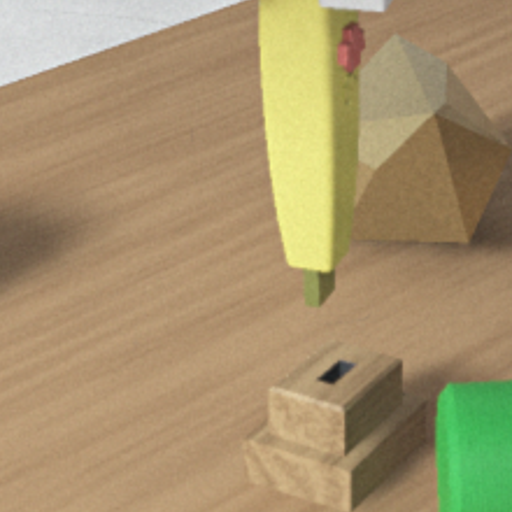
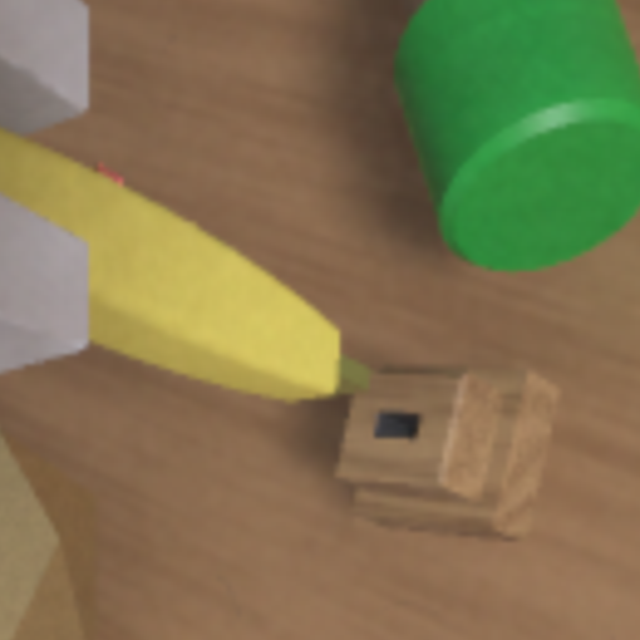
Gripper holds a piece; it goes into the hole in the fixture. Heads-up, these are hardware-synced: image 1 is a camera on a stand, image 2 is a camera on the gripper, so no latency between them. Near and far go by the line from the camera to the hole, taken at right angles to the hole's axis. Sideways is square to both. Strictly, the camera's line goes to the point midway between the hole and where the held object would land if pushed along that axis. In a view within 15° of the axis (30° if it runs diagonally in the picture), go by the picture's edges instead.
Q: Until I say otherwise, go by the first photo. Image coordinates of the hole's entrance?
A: (336, 372)
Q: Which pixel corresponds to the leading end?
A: (320, 297)
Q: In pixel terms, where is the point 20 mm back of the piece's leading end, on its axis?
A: (313, 128)
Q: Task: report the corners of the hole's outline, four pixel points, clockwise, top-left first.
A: (316, 379), (339, 359), (356, 364), (333, 384)
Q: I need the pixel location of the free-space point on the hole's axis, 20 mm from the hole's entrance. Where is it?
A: (335, 210)
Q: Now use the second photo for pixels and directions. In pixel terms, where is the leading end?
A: (349, 383)
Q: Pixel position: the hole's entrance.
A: (397, 425)
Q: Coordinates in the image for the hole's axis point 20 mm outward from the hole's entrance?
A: (246, 350)
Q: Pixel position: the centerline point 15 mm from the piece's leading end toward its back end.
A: (227, 324)
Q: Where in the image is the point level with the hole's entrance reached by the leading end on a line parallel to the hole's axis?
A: (429, 423)
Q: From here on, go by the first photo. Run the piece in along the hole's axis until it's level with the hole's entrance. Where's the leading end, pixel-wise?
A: (321, 387)
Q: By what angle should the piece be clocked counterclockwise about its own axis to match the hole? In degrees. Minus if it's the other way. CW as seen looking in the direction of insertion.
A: -9
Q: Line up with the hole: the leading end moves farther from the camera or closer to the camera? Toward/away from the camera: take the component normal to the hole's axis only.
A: Farther
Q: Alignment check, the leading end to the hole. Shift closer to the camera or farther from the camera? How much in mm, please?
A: 3.1 mm farther
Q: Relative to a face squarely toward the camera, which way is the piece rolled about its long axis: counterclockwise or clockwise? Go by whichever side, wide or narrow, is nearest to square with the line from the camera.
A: Clockwise
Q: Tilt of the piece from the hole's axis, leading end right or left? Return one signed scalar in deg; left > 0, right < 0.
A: -1
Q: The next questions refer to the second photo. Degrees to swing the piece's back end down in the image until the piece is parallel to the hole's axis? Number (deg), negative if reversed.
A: -1
